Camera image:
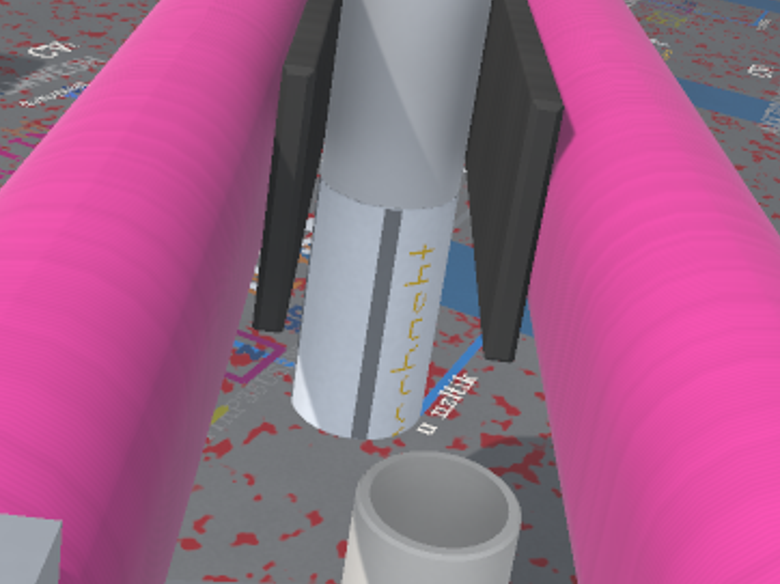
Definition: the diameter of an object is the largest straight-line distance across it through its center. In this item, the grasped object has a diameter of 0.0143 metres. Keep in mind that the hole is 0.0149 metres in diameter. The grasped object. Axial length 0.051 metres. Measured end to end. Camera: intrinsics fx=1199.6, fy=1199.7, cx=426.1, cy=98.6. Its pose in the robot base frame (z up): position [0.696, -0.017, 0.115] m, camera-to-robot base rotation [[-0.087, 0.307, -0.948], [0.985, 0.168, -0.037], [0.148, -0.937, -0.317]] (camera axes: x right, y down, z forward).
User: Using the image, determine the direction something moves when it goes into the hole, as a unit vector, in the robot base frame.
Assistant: [0.00, 0.00, -1.00]

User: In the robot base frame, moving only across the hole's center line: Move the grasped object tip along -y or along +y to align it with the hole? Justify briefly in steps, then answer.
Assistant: Move right ≈ 10.5 mm, along [-0.01, 1.00, 0.00]
Move farther from the camera ≈ -6.2 mm, along [-1.00, -0.01, 0.00]
y: 10.5 × 1.0 + -6.2 × -0.01 = 10.6 mm
So: +y

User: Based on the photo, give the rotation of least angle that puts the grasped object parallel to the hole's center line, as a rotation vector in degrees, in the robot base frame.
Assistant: [0, 0, 0]

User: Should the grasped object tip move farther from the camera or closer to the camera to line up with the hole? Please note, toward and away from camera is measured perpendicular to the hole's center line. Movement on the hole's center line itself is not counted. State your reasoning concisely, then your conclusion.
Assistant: Tip at (356, 403), hole at (439, 499)
Gap along the axis ≈ 5.9 mm
Pushed straight in, it lands at (349, 448)
Its miss has a component of 35.0 px farther from the camera
Scale that way ≈ 5.68 px/mm
Offset = 35.0 / 5.68 = 6.2 mm
So: closer

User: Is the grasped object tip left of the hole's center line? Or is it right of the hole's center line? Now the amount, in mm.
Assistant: left, 10.5 mm
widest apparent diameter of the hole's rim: 141 px
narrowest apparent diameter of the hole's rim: 88 px
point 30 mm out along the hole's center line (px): (486, 244)
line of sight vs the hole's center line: 53°
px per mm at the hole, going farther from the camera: 6.0
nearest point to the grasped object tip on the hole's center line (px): (448, 452)
